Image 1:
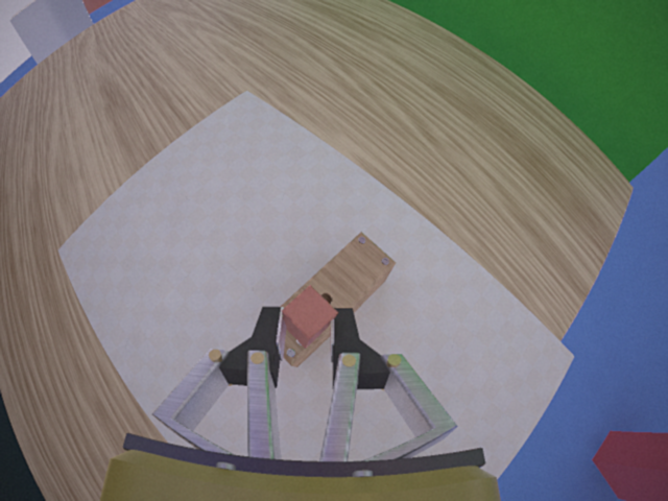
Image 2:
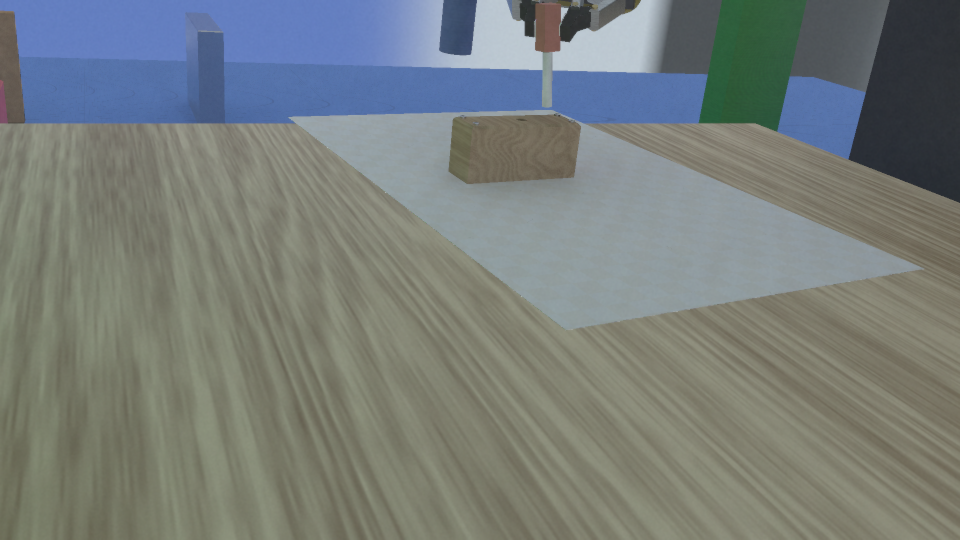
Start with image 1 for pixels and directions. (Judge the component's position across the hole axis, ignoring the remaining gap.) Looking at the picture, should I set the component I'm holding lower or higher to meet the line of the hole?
higher
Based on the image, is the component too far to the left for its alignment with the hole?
Yes
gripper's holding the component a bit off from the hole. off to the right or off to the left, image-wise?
to the left
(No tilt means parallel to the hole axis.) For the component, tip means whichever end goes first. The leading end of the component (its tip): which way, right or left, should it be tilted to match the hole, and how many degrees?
Right, 6°
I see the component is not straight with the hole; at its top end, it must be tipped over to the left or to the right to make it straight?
It must be tipped to the left.
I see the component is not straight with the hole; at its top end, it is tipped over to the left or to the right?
It is tipped to the right.
